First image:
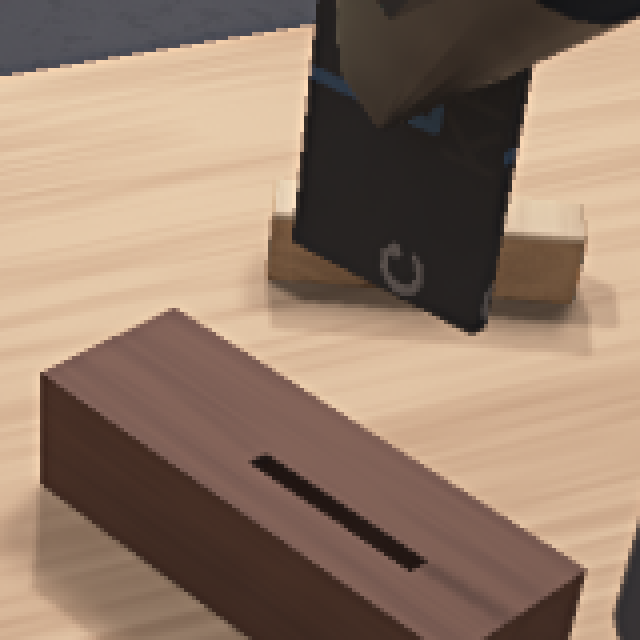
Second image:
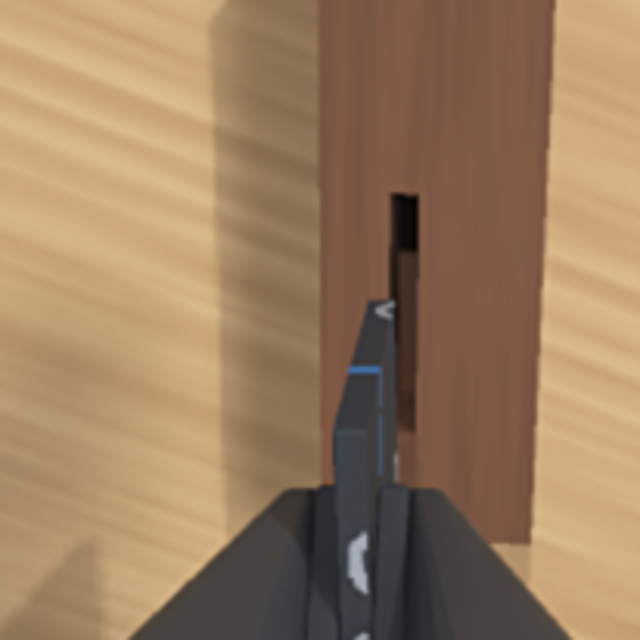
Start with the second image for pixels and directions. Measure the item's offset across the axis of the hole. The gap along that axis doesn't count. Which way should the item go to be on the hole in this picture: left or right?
left

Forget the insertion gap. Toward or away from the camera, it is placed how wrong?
Too far away from the camera

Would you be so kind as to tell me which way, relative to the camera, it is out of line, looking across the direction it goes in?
Away from the camera

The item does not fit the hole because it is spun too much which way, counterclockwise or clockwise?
counterclockwise

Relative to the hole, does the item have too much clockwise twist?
No.

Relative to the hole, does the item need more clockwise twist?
Yes.

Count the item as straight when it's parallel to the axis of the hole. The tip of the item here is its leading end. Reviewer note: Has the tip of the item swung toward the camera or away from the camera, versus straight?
The tip has swung 2° away from the camera.

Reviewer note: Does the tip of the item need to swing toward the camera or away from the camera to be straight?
The tip needs to swing 2° toward the camera.
